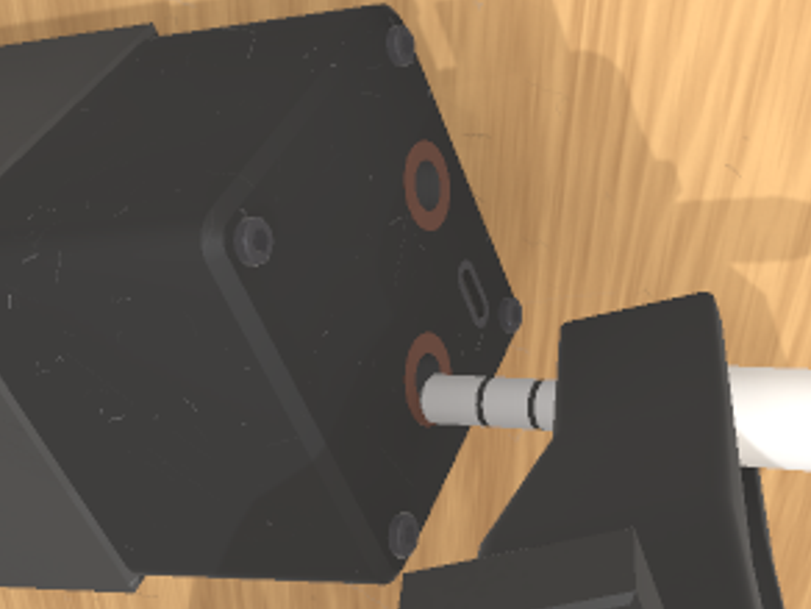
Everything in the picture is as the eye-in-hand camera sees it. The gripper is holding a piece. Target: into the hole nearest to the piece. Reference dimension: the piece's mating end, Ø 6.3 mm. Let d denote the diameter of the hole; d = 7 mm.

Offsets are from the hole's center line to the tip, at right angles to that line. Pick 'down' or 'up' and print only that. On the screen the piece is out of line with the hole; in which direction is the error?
down
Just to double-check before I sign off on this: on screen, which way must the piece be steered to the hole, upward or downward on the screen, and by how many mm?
Upward, 2.5 mm
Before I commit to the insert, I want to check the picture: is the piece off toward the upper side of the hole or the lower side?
It's off toward the lower side in the picture.
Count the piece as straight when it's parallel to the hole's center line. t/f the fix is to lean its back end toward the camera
false
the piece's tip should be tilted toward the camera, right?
yes
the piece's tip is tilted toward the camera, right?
no
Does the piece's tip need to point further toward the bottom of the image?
Yes
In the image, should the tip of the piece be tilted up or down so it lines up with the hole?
down
